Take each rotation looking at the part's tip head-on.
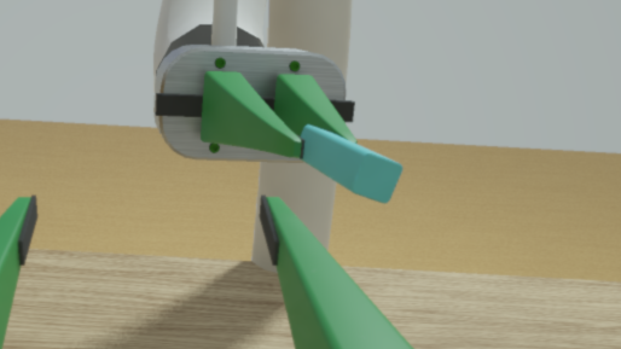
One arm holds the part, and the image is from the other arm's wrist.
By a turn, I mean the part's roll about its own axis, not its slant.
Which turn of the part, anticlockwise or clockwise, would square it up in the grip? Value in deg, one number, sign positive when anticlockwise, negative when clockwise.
17.0
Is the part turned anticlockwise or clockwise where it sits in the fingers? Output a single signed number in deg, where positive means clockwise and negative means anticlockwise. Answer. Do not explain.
17.0
